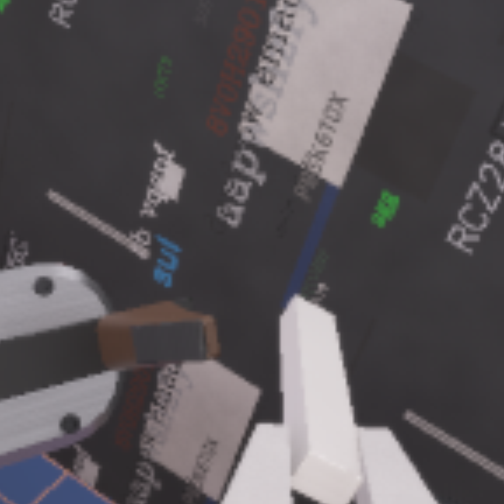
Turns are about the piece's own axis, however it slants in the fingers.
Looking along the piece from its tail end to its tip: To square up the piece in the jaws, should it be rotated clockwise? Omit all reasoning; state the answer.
no

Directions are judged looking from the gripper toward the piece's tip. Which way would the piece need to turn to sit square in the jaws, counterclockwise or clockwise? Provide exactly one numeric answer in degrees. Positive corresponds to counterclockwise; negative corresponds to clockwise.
27
